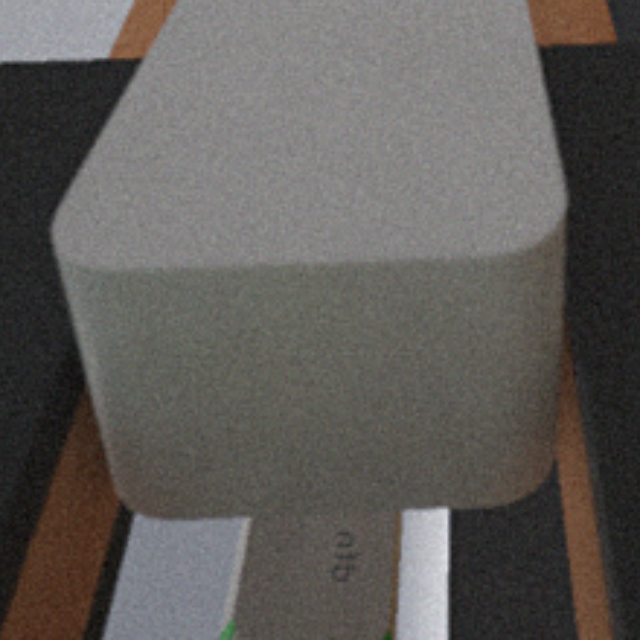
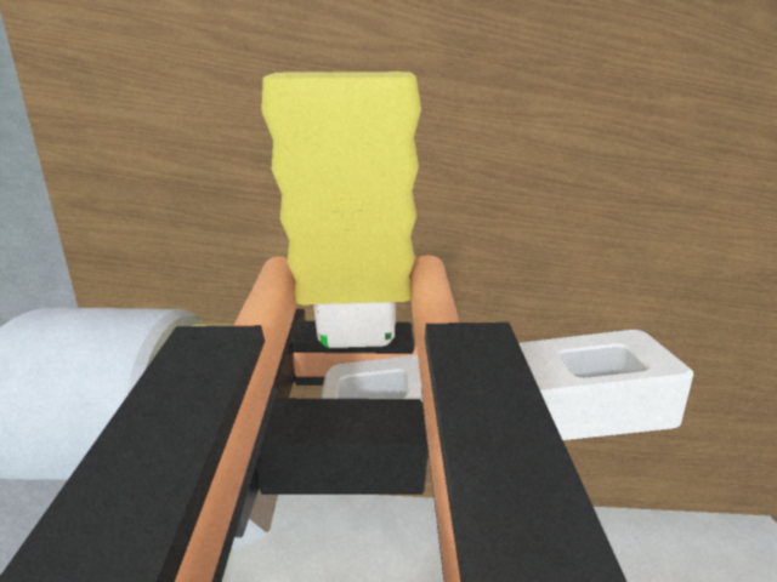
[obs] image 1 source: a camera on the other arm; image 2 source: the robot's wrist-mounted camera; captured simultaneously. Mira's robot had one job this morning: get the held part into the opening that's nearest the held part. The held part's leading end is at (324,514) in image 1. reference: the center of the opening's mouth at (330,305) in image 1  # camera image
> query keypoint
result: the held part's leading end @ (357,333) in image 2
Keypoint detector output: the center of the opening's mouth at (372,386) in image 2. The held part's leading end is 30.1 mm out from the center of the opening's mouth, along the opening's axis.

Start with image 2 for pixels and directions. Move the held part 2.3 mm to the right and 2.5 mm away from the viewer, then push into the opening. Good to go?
No. Tilt the held part's rear end 6° to the left and 10° away from the viewer, pivoting on its tip. Then make that move, and push it straight in.
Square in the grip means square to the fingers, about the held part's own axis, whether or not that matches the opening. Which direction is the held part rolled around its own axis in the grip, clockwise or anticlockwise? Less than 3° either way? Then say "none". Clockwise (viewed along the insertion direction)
none
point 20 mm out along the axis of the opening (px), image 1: (343,438)
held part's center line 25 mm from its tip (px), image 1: (311,619)
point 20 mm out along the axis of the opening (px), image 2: (365,349)
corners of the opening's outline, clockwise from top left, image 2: (340,376), (404,369), (407,396), (336,404)
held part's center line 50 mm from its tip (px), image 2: (350,220)
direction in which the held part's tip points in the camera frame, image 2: [0.00, 0.83, 0.56]
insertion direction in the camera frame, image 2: [0.13, 0.90, 0.42]
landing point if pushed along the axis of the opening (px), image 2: (368,390)
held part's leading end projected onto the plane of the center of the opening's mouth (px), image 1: (301,320)
